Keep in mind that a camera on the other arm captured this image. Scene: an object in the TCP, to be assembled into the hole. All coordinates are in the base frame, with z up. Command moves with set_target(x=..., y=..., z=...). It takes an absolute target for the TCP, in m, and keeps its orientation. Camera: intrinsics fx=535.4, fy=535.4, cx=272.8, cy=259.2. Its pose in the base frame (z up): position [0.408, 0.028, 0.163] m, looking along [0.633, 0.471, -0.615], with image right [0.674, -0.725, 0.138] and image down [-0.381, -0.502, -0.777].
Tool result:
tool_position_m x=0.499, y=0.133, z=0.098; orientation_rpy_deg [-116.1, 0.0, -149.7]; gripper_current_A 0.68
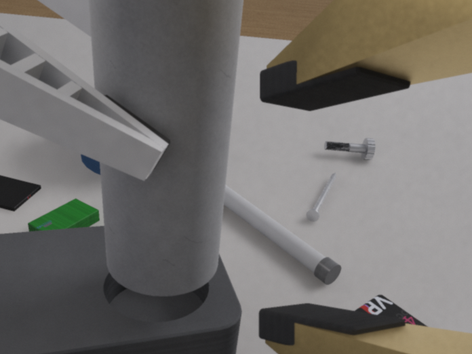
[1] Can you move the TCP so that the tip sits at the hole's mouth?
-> set_target(x=0.500, y=0.137, z=0.083)
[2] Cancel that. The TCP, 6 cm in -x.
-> set_target(x=0.439, y=0.133, z=0.098)
